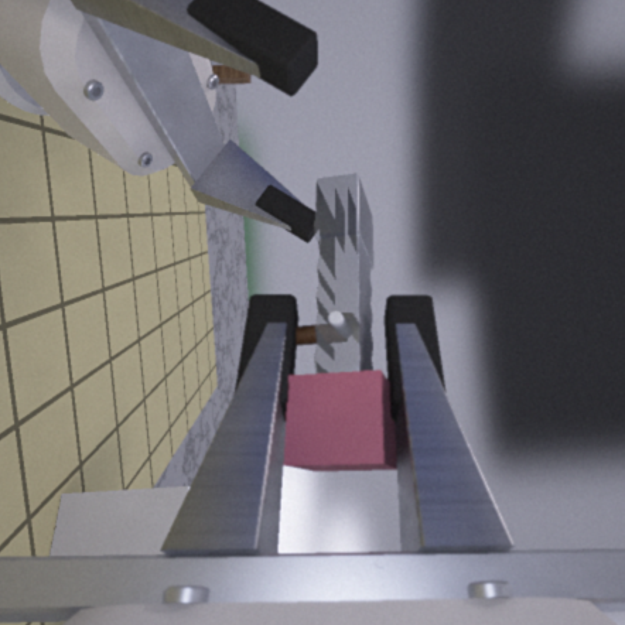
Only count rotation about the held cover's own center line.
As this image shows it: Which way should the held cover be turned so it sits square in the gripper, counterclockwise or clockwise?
Clockwise

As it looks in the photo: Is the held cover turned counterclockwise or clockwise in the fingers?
Counterclockwise
